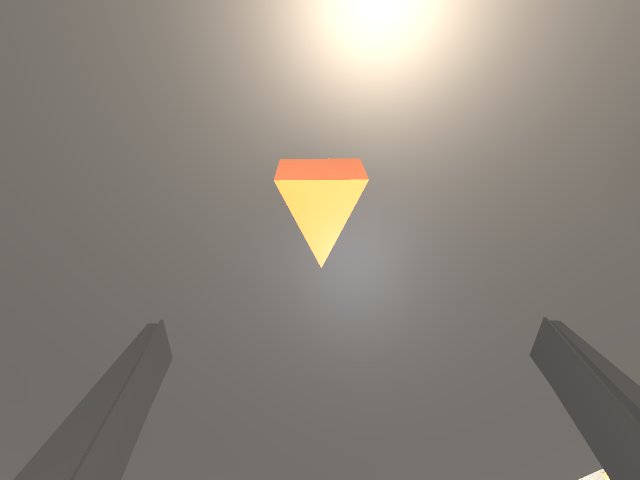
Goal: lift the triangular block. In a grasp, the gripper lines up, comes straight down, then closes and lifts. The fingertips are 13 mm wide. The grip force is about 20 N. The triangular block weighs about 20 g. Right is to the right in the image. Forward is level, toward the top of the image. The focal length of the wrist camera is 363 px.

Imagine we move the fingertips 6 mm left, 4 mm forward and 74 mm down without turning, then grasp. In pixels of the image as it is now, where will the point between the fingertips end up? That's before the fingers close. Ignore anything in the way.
[322, 207]

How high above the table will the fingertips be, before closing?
23 mm

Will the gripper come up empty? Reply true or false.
false
